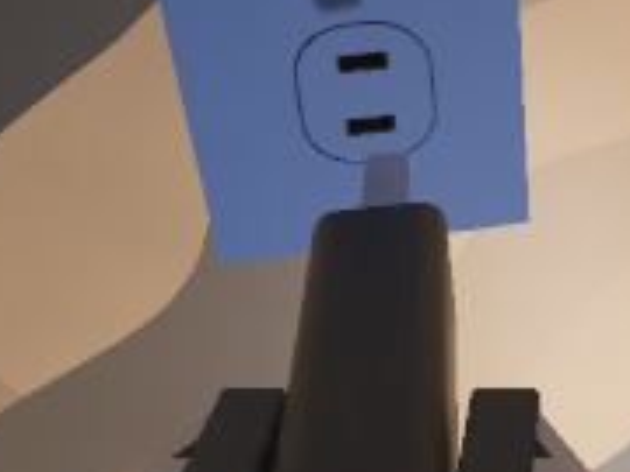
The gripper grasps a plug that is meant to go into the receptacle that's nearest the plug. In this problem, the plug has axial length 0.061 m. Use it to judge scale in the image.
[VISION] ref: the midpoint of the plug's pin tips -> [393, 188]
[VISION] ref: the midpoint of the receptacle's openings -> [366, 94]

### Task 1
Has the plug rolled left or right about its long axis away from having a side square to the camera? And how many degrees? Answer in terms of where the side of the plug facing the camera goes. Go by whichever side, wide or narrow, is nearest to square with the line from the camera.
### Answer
Left, 8.3°

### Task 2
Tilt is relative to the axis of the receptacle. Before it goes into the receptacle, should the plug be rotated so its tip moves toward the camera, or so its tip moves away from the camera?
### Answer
It should be rotated so its tip moves away from the camera.

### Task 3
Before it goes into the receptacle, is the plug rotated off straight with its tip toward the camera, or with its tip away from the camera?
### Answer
It's rotated with its tip toward the camera.

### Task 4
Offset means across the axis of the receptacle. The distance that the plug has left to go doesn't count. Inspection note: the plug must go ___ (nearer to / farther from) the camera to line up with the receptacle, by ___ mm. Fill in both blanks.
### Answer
Nearer to, 3.4 mm

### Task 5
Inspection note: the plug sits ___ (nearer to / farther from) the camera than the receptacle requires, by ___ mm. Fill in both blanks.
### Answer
Farther from, 3.4 mm

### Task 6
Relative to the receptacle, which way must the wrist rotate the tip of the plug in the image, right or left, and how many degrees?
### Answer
Left, 2.4 degrees

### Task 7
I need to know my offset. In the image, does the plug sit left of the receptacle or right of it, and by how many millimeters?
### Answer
Right of it, 4.4 mm

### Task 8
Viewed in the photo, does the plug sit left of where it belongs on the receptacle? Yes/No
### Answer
No

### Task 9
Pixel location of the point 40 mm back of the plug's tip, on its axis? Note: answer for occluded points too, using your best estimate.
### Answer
[378, 421]

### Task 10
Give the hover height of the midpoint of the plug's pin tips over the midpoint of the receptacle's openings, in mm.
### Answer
21.0 mm

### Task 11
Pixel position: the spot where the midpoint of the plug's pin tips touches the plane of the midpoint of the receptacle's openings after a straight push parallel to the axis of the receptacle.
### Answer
[392, 110]
